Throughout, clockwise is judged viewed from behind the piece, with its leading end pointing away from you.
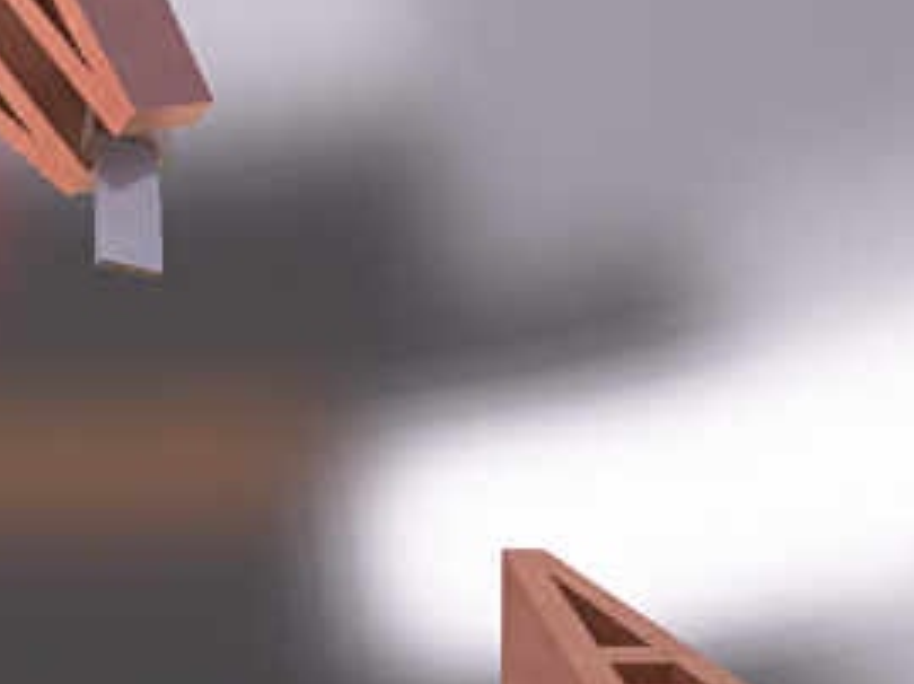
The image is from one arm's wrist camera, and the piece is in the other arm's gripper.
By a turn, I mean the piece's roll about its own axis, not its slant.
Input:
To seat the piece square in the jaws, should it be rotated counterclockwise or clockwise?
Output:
Counterclockwise

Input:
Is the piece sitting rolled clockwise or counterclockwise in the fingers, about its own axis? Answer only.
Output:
Clockwise

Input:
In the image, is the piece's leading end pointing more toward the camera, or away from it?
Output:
Toward
